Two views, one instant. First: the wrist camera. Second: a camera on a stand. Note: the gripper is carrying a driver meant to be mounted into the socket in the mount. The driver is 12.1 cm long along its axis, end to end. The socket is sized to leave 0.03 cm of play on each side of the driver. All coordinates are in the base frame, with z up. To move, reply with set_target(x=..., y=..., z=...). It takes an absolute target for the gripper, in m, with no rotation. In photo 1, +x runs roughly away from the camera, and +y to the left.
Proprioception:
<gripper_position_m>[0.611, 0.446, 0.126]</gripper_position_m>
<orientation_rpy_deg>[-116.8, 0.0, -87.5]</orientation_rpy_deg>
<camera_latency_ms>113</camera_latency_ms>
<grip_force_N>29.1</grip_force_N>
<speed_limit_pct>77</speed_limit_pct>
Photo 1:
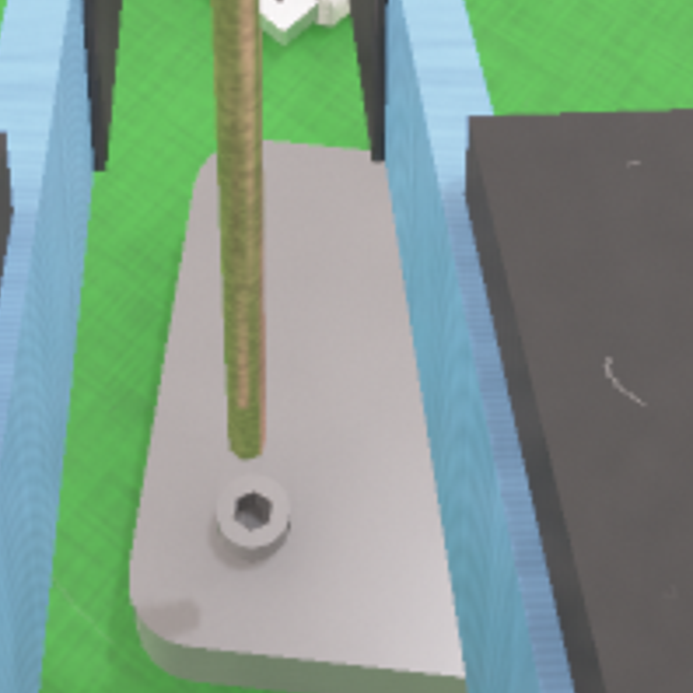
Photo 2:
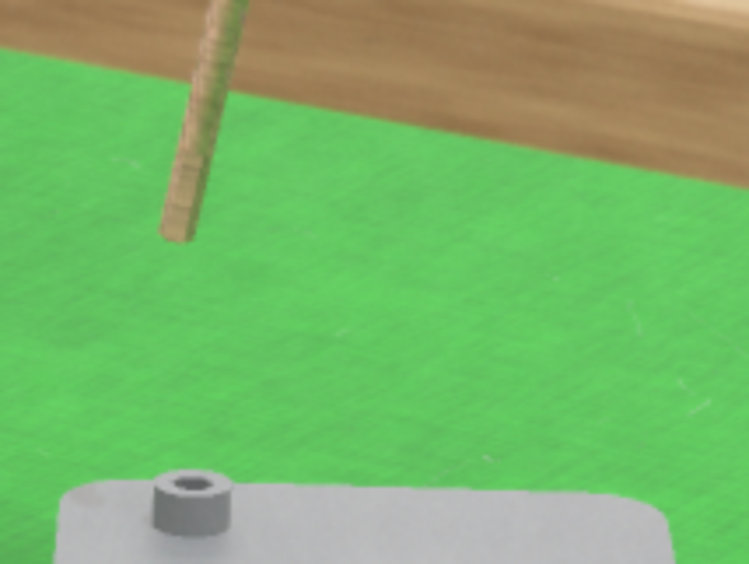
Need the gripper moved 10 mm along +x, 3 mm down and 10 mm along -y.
set_target(x=0.621, y=0.436, z=0.123)
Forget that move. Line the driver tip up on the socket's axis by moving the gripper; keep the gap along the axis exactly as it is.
set_target(x=0.614, y=0.446, z=0.126)
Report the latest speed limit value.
77%
